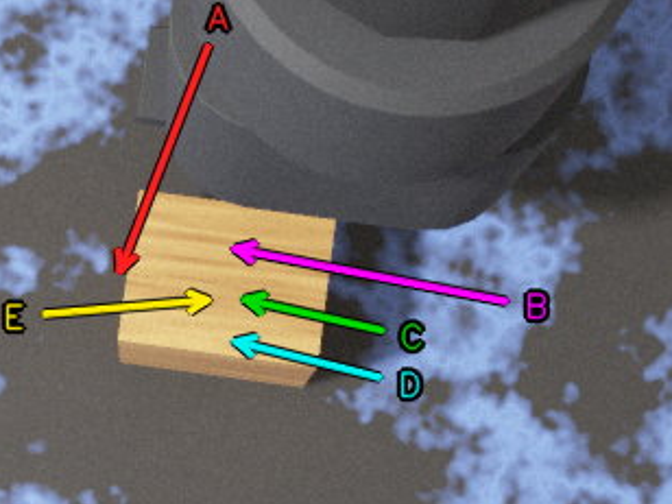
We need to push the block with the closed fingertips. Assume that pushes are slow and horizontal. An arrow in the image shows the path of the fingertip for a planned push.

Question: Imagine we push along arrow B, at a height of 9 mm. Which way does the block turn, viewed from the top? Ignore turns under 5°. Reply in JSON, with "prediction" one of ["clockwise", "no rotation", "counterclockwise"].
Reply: {"prediction": "counterclockwise"}
